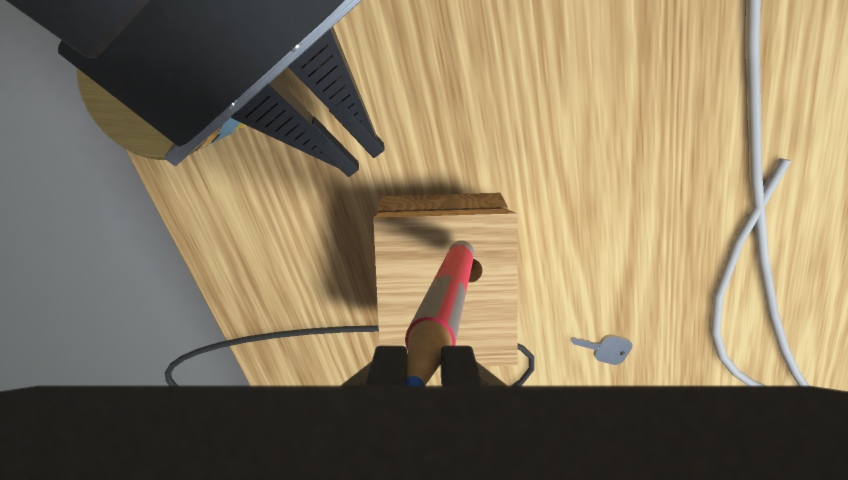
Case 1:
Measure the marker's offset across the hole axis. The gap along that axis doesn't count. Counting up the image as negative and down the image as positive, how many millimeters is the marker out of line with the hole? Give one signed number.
-12.8 mm
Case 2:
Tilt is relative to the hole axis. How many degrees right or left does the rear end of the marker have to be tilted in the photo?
9° right.
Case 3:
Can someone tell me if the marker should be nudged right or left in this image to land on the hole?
It should be nudged right.
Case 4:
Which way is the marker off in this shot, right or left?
It's off to the left.
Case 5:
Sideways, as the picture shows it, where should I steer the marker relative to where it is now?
Further right
